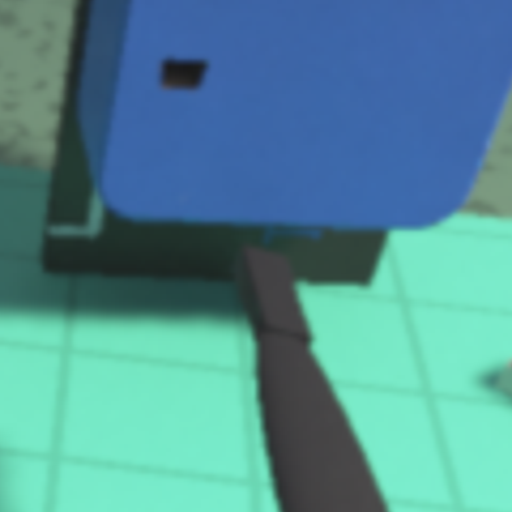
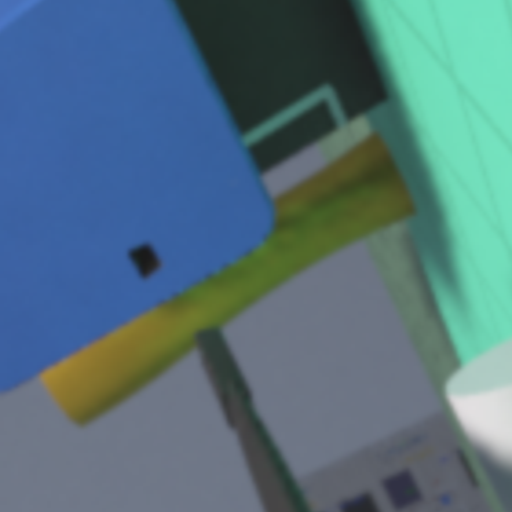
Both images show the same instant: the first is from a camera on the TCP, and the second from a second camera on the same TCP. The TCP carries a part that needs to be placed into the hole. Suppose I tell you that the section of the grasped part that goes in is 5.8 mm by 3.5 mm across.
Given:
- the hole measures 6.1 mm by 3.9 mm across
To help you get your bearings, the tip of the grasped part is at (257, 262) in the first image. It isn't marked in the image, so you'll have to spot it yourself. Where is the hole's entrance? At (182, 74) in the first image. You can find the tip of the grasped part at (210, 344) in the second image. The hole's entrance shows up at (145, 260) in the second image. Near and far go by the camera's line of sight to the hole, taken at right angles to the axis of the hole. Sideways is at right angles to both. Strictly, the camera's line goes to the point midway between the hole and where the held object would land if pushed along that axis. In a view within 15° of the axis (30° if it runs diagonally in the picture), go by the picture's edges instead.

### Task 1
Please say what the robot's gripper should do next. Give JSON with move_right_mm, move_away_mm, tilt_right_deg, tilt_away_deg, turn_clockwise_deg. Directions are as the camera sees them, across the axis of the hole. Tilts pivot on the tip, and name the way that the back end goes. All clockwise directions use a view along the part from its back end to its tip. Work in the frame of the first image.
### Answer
{"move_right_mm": 0.0, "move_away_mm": -7.4, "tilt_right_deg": 2, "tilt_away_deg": -2, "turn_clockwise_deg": -14}
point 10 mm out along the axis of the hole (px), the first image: (194, 105)
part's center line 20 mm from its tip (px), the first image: (290, 369)
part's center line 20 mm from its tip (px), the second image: (248, 427)
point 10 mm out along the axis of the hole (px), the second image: (153, 289)
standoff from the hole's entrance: 38.1 mm
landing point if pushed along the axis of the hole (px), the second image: (169, 220)
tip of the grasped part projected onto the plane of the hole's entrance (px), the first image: (201, 122)

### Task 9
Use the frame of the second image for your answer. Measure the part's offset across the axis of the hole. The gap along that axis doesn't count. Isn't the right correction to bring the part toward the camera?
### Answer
No

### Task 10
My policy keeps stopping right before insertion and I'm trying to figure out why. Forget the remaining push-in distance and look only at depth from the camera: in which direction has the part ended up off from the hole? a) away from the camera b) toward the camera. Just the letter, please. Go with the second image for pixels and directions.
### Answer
b
